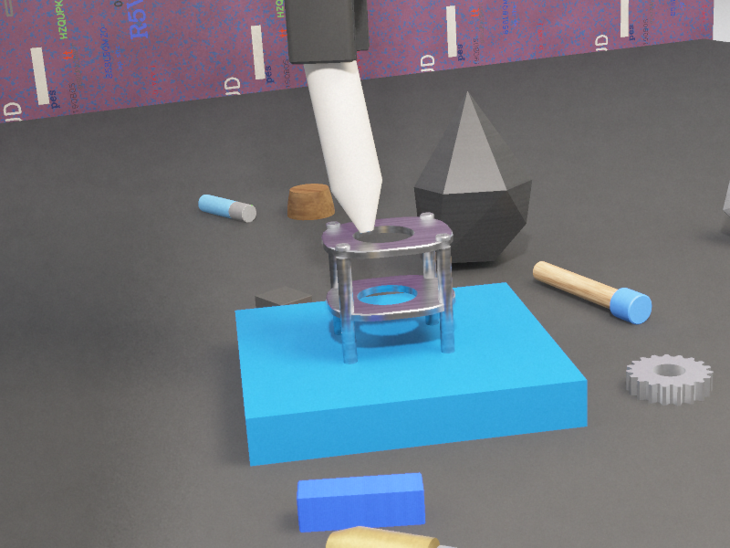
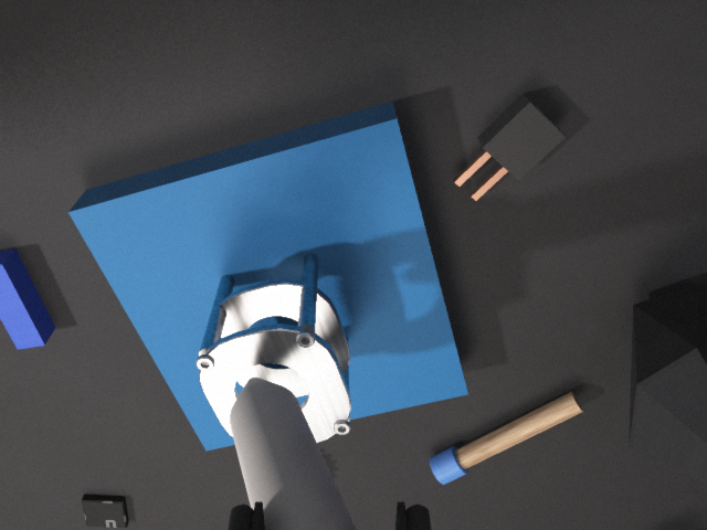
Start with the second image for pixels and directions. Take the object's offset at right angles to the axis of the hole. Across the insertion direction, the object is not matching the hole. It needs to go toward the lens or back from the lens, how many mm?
Back from the lens, 4.4 mm.

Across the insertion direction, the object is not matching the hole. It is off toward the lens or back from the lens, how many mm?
Toward the lens, 4.4 mm.

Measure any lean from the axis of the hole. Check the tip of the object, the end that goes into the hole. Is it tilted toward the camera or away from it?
Away from it

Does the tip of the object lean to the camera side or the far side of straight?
It leans to the far side, by 15°.

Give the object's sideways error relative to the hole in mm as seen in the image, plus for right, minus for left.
-5.4 mm

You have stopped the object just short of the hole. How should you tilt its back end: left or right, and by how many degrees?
Left, 15°
